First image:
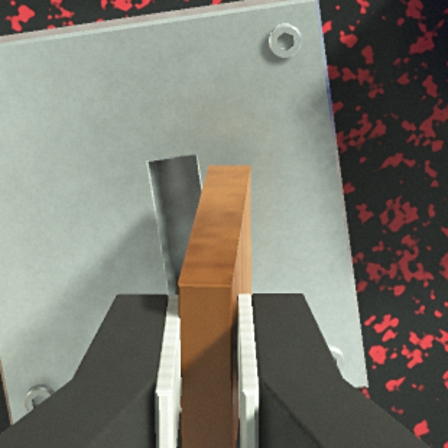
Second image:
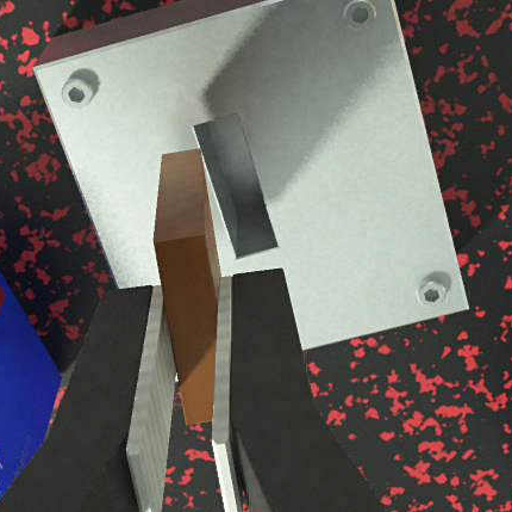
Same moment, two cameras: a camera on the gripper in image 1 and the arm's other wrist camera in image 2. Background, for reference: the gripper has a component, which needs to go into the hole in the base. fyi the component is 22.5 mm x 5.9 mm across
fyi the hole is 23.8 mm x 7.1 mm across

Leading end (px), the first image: (230, 240)
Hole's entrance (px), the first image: (184, 236)
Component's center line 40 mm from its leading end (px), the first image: (206, 376)
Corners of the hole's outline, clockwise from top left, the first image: (148, 161), (196, 154), (219, 309), (172, 315)
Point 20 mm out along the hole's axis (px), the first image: (179, 273)
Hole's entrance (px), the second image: (236, 188)
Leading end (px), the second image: (193, 222)
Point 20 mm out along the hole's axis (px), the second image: (235, 247)
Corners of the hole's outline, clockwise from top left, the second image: (192, 126), (237, 114), (278, 247), (236, 258)
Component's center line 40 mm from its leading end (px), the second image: (195, 330)
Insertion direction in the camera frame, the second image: [0.00, -0.35, 0.94]
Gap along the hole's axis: 7 mm
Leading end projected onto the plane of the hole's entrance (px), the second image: (195, 201)
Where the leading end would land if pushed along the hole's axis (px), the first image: (230, 227)

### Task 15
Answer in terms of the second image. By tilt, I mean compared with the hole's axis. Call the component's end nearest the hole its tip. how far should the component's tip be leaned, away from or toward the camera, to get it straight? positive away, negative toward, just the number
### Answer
-9°

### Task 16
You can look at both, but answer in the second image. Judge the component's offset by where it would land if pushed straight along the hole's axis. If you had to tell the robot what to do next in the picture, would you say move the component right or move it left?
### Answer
I'd say move it right.

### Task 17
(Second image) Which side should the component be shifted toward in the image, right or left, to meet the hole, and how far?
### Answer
Right, 6 mm

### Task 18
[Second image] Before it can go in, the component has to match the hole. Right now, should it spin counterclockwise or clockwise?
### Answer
counterclockwise

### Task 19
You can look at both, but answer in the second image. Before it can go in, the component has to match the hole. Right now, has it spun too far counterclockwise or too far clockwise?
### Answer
clockwise

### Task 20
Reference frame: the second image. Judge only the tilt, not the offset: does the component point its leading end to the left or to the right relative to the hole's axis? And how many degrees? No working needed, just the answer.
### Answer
Left, 3 deg

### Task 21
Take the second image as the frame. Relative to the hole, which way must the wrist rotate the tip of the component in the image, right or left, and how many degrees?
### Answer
Right, 3 degrees

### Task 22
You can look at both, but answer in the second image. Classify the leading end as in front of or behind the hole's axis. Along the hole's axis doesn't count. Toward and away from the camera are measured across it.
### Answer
Behind

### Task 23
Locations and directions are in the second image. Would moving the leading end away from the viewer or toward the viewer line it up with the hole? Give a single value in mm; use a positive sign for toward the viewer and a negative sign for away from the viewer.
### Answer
3

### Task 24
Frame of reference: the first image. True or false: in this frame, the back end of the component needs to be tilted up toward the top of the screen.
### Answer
True

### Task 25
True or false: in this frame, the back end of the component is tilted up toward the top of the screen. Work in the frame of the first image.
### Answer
False

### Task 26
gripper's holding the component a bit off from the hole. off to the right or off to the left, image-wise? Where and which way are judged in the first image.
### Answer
to the right

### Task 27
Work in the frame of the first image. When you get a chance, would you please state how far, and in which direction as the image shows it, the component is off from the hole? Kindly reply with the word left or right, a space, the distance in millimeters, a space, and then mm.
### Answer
right 7 mm
